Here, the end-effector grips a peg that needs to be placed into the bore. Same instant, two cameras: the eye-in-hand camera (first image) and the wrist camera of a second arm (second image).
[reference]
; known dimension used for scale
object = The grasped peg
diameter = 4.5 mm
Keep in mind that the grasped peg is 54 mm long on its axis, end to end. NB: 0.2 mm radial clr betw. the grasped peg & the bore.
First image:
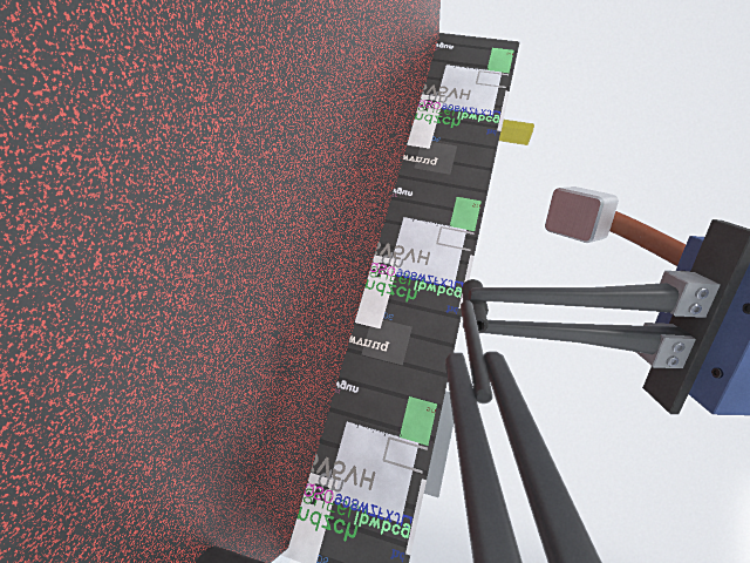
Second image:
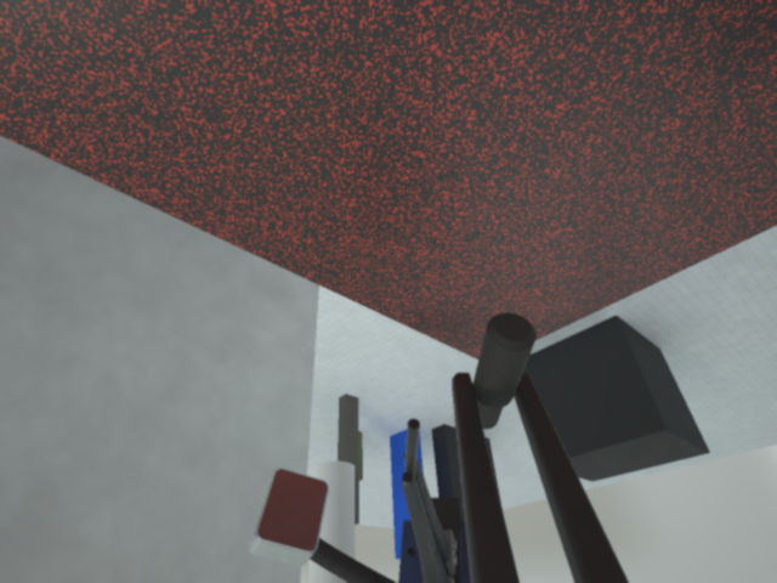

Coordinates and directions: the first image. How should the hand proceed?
Move the peg 3.6 mm to the right and 21.6 mm away from the viewer. Then guide it straight in.
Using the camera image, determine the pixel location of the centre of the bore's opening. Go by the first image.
(478, 325)
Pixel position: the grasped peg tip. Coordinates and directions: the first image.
(466, 305)
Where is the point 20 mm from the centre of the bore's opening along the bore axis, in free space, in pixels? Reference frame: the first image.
(482, 350)
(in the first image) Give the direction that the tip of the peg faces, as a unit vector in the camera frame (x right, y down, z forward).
[0.12, -0.38, 0.92]
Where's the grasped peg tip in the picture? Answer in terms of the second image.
(413, 423)
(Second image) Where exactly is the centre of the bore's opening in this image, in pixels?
(484, 416)
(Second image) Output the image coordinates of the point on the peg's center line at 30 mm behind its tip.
(410, 461)
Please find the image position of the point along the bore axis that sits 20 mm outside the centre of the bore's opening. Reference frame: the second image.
(475, 446)
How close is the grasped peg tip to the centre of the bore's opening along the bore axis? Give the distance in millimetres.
23.3 mm
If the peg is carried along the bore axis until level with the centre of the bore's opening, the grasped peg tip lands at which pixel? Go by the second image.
(416, 387)
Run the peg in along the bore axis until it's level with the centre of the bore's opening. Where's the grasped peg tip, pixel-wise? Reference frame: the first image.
(463, 281)
